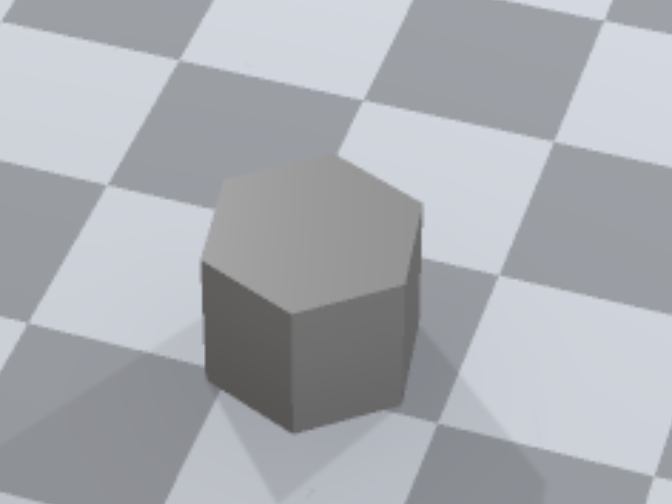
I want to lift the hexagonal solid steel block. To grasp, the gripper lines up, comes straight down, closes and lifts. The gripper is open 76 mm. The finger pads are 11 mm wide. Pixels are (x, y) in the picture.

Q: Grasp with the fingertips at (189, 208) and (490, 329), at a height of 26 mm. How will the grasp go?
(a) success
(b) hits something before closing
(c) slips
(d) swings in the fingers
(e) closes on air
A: a
